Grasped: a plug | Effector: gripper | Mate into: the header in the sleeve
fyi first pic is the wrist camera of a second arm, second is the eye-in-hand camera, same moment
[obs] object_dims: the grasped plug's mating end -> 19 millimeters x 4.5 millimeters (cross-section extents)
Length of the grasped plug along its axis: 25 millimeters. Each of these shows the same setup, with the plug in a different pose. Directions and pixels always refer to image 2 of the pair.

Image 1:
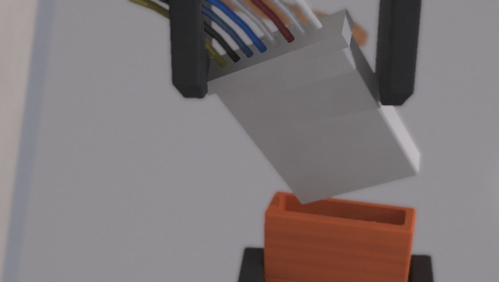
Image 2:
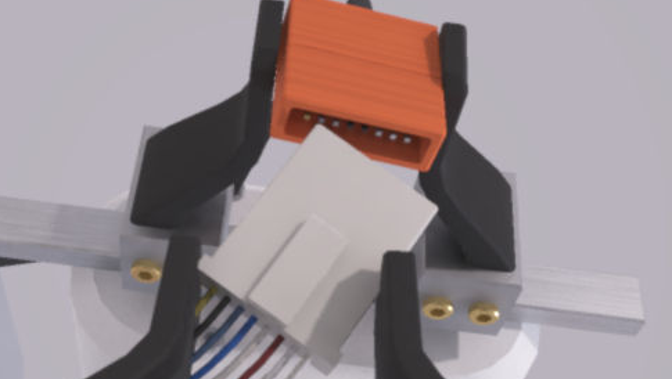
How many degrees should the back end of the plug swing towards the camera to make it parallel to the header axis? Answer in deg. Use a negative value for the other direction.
14

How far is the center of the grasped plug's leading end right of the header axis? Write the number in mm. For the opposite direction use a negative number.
2.3

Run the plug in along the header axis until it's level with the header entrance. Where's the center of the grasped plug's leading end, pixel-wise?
(374, 142)

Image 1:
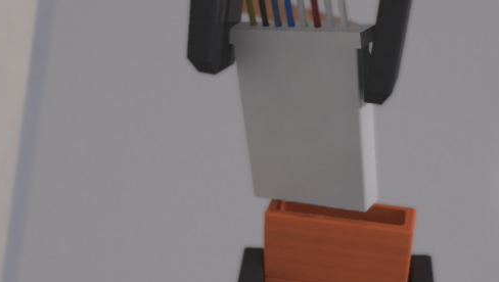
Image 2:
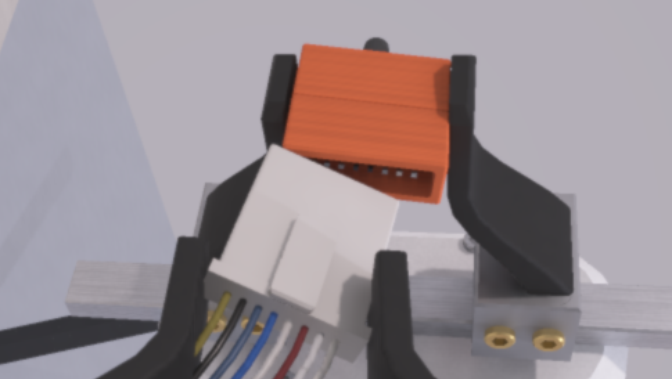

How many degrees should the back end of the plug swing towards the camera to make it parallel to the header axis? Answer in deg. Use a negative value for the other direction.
-2

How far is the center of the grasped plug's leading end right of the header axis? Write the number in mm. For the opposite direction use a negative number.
-4.1

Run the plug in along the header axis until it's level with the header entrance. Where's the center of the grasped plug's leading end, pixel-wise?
(331, 174)

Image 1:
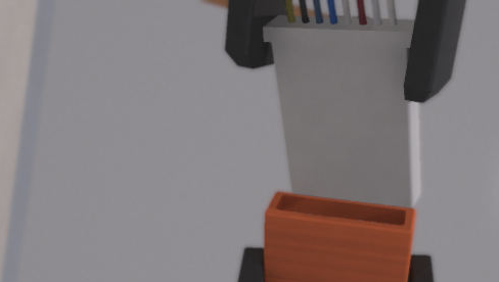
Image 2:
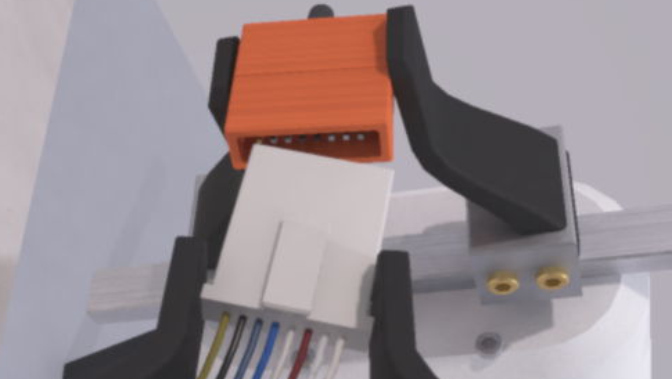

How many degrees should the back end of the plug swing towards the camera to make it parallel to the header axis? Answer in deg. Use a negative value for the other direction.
5

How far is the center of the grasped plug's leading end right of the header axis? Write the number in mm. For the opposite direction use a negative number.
2.1

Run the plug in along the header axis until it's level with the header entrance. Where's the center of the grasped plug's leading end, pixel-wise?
(323, 149)

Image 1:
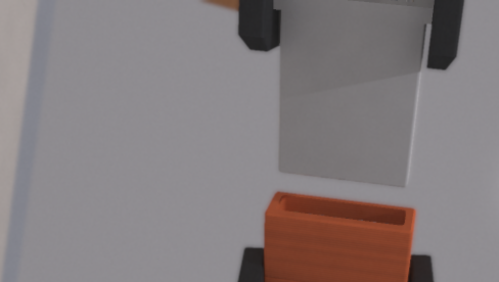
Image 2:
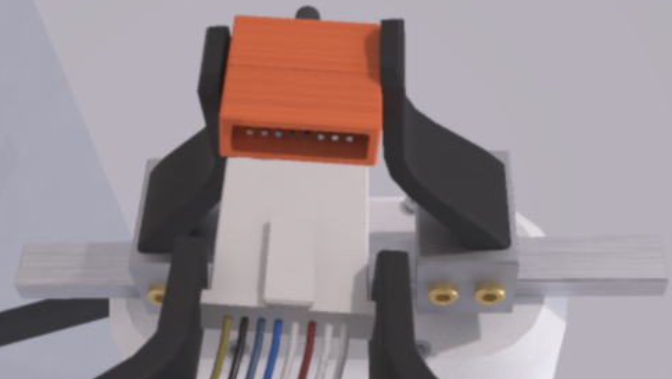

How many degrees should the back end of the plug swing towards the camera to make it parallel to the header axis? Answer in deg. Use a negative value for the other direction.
0

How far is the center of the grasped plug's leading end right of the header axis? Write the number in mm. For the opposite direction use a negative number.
0.0

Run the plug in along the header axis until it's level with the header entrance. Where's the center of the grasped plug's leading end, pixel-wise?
(299, 142)

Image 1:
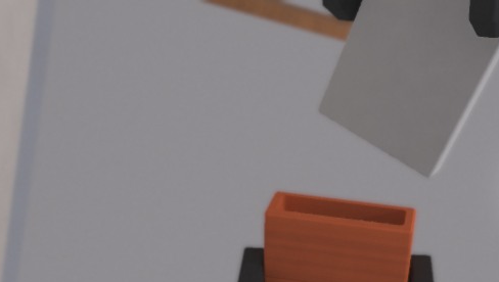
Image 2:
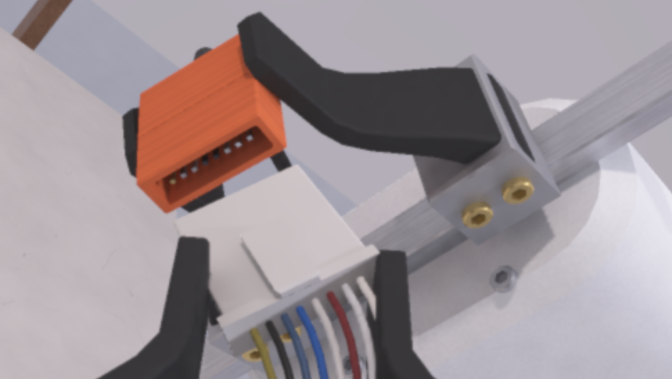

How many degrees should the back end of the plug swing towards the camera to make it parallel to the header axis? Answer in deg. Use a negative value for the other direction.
-10

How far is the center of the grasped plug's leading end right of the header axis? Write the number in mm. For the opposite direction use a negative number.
3.8

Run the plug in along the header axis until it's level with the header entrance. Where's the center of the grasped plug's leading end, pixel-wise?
(235, 152)
